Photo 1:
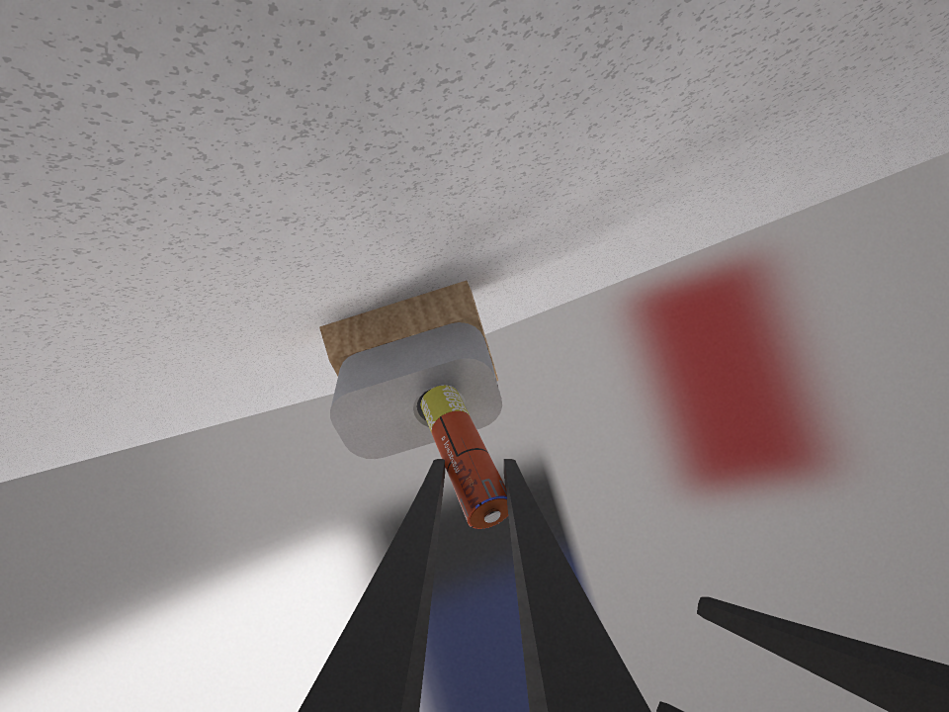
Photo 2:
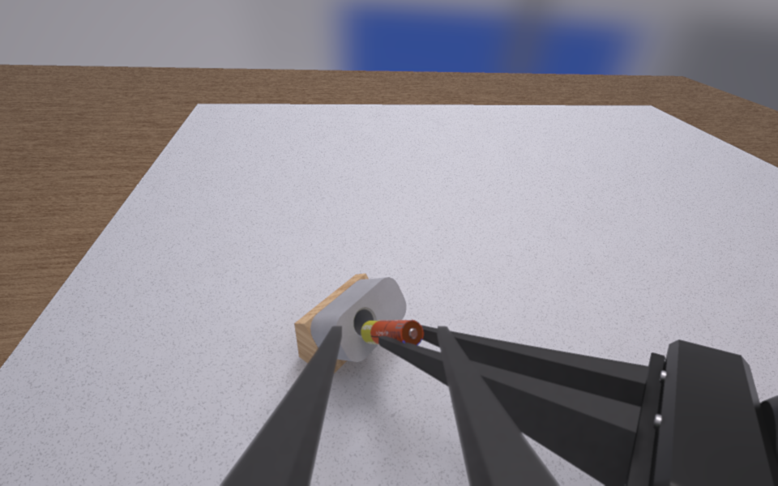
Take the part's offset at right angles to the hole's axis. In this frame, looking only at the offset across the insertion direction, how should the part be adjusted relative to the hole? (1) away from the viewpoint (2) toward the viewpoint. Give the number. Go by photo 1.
1
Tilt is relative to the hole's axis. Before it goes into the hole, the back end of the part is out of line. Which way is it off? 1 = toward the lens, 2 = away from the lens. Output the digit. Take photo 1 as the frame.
2
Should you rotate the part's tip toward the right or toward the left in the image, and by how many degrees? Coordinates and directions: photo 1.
Toward the right, 14°
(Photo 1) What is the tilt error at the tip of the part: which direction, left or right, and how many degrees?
Left, 14°
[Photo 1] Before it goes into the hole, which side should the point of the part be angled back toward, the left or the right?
It should be angled back toward the right.
